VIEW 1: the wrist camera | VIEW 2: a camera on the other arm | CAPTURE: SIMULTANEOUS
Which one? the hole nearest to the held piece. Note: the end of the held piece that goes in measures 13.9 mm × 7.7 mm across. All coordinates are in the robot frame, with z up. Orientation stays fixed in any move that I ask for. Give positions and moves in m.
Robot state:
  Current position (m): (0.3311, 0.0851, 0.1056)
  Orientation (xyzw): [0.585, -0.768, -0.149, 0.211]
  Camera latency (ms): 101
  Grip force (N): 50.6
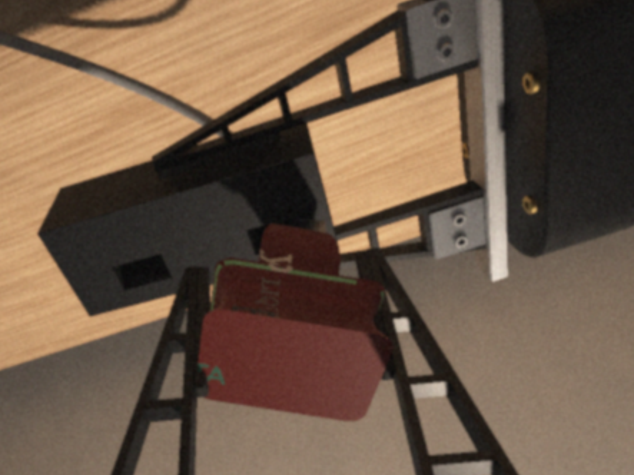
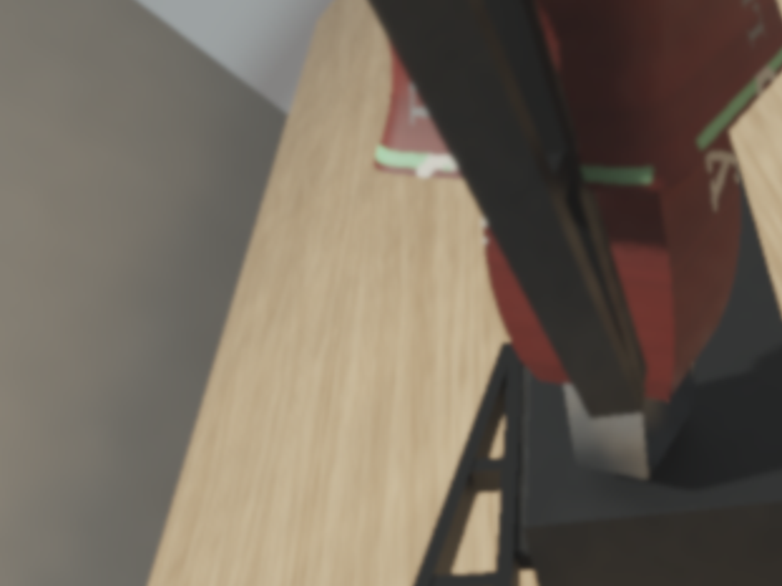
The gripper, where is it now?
(0.3311, 0.0851, 0.1056)
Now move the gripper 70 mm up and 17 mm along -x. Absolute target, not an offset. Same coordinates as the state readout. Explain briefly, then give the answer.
Now at (0.3311, 0.0851, 0.1056)
Move by (-0.0170, 0.0000, 0.0700)
x: 0.3311 - 0.0170 = 0.3141
y: 0.0851 + 0.0000 = 0.0851
z: 0.1056 + 0.0700 = 0.1756
Answer: (0.3141, 0.0851, 0.1756)
